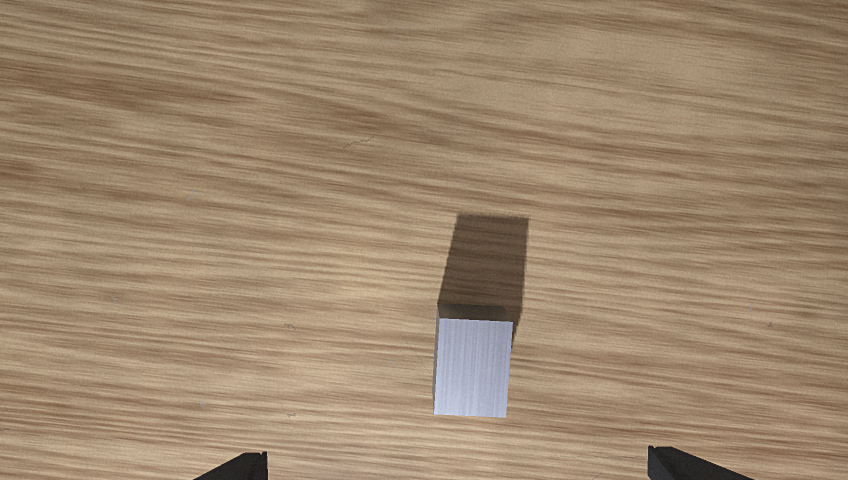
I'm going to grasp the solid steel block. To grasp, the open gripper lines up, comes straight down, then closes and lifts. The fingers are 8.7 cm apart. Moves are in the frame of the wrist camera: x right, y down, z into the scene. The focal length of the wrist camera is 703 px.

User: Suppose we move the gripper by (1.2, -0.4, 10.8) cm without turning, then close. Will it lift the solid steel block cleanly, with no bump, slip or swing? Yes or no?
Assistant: Yes

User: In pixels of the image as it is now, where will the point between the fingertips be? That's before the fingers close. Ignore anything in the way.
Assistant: (476, 364)

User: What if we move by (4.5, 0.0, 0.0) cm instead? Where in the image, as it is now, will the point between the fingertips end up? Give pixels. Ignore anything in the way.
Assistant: (655, 463)

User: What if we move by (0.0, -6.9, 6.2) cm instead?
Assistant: (448, 181)
